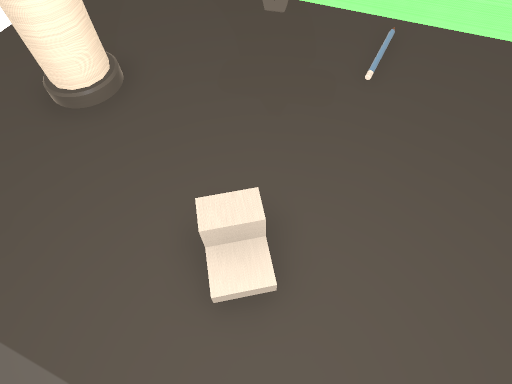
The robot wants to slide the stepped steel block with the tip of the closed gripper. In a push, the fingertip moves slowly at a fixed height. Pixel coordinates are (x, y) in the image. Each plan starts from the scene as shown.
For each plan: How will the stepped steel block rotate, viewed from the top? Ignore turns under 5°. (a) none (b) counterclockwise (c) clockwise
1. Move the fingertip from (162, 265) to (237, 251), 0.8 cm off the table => b
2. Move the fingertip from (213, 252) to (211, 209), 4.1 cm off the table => c
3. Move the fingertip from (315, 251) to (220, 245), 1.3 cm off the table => c
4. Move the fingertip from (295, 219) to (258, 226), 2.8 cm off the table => a
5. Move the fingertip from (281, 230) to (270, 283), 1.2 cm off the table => c
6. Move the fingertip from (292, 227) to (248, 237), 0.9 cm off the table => a
